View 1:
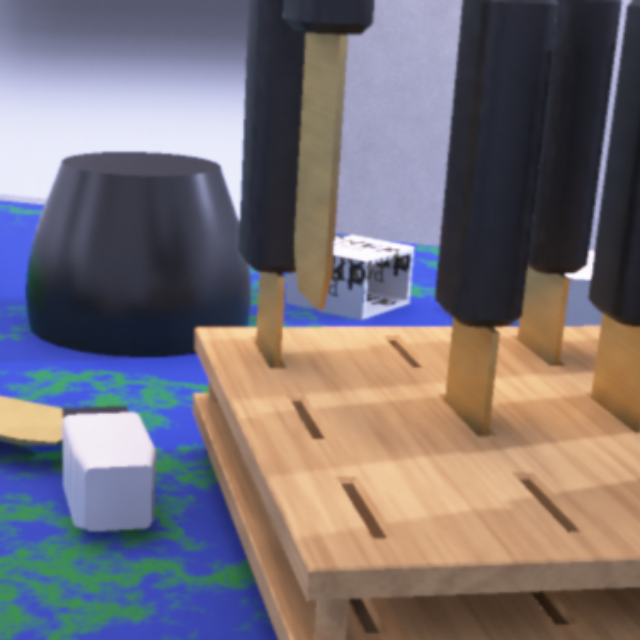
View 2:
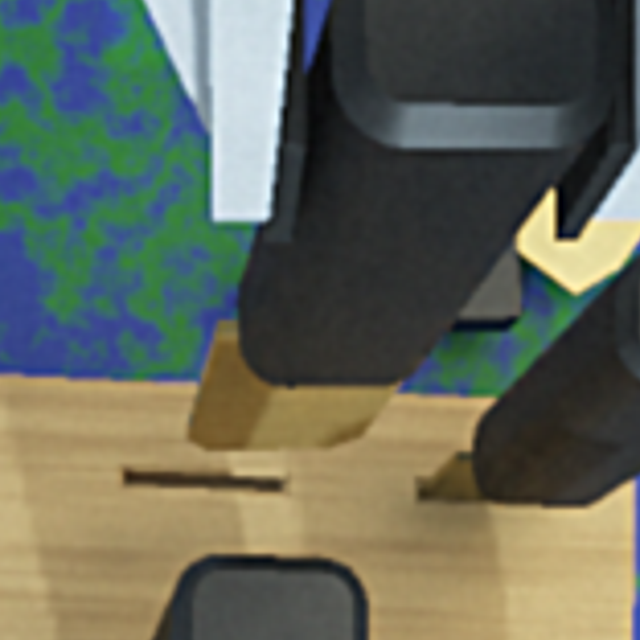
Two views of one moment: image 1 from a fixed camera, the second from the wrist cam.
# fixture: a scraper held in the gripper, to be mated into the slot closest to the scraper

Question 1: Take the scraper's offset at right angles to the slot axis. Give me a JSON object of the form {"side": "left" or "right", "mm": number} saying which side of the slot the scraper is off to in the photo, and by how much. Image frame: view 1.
{"side": "left", "mm": 1.1}

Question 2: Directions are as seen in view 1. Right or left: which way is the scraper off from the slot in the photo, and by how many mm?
Left, 1.1 mm

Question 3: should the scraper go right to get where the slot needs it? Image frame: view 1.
yes

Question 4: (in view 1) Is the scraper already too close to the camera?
No

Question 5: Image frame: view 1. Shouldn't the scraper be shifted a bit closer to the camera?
Yes
